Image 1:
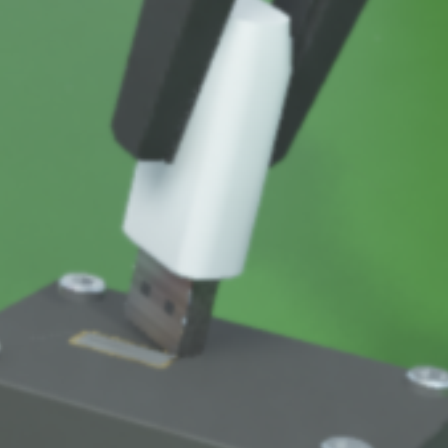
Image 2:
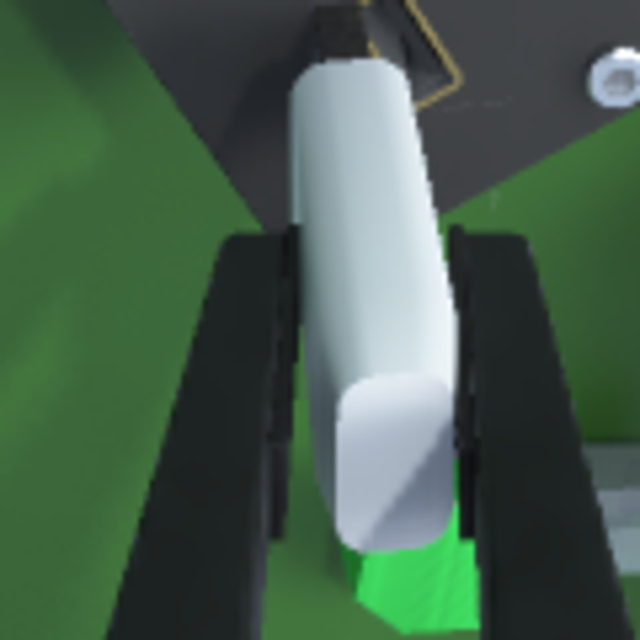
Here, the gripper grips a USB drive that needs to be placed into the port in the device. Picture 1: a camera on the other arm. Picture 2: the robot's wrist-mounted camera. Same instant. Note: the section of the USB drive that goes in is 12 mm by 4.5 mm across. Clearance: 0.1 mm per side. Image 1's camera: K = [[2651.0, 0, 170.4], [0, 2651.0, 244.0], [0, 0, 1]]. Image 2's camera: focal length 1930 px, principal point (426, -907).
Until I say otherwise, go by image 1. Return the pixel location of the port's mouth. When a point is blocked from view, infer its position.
(123, 349)

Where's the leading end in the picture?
(162, 335)

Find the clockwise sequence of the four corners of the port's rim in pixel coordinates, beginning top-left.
(73, 342), (88, 332), (174, 356), (159, 366)

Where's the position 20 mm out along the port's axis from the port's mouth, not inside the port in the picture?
(143, 200)

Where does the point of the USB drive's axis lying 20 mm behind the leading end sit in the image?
(194, 195)

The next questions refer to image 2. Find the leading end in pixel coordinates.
(336, 63)

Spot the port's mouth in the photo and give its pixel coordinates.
(404, 46)

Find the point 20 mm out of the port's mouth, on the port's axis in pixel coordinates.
(433, 216)

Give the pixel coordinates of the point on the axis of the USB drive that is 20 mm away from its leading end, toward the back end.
(358, 209)

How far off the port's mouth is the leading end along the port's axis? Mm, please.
0.9 mm

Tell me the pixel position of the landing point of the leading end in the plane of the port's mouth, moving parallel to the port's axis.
(335, 57)

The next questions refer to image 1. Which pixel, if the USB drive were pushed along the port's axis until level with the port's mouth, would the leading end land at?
(161, 342)

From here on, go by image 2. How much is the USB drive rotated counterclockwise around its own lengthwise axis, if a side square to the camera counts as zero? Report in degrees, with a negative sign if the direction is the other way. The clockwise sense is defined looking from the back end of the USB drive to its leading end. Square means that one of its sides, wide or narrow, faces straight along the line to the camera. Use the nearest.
-8.2

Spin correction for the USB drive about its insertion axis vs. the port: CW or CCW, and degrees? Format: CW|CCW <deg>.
CCW 29.4

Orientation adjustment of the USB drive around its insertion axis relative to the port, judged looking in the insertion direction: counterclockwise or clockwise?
counterclockwise

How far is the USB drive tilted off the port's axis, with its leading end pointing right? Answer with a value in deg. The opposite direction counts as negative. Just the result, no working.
-1.1

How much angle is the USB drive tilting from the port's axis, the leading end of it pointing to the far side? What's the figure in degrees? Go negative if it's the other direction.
7.3

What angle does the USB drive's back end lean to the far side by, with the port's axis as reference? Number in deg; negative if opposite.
-7.3

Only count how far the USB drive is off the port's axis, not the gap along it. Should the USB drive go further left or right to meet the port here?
right

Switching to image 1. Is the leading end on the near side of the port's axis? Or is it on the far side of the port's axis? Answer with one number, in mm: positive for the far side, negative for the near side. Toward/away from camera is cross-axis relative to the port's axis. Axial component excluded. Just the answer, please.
4.5

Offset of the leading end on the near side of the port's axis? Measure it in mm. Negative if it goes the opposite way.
-4.5
